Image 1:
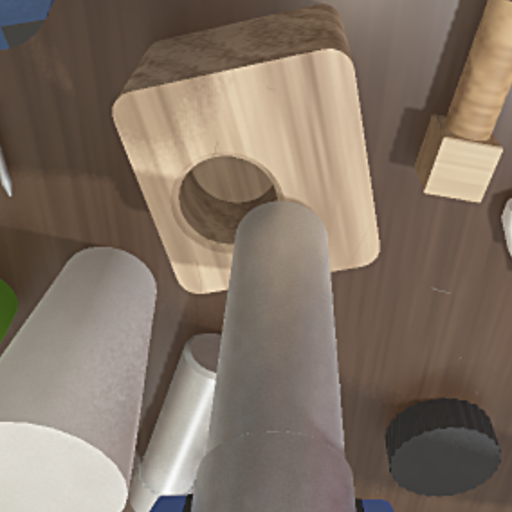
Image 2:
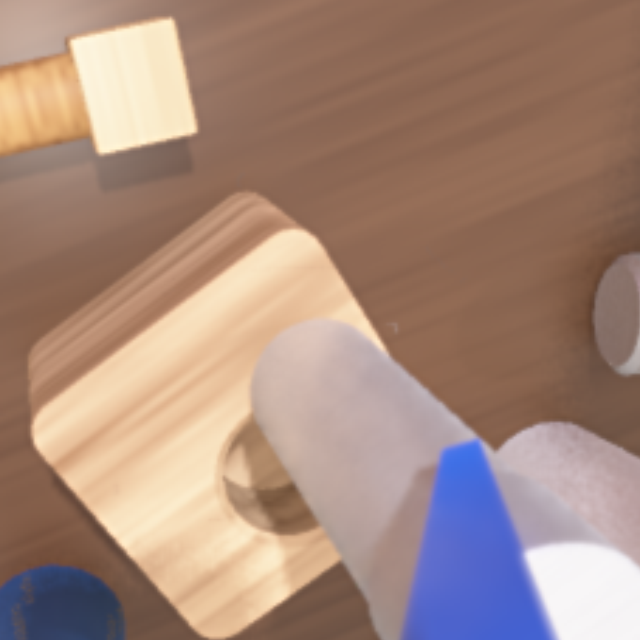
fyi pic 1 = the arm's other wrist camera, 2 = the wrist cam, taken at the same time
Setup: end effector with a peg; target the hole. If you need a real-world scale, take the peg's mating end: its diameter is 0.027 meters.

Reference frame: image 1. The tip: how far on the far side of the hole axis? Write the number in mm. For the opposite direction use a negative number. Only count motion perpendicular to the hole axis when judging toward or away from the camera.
8.8

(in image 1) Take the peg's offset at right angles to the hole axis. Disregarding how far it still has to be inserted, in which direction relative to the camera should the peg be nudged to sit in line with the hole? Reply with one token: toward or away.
toward

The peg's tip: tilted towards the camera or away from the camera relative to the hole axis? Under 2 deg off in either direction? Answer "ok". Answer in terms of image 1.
ok
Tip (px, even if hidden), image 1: (281, 238)
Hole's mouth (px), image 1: (227, 205)
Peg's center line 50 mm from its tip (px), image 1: (278, 355)
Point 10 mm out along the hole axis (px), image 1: (224, 223)
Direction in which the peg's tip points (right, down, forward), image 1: [0.00, -0.63, 0.78]
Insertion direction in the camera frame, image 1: [0.00, -0.62, 0.78]
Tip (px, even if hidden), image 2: (316, 386)
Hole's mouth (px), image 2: (294, 474)
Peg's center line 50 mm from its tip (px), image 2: (394, 480)
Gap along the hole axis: 0.3 mm
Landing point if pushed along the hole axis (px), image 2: (315, 385)
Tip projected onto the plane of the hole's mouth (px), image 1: (281, 237)

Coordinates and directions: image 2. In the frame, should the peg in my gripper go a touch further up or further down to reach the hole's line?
down

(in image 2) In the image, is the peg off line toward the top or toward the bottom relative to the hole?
Toward the top
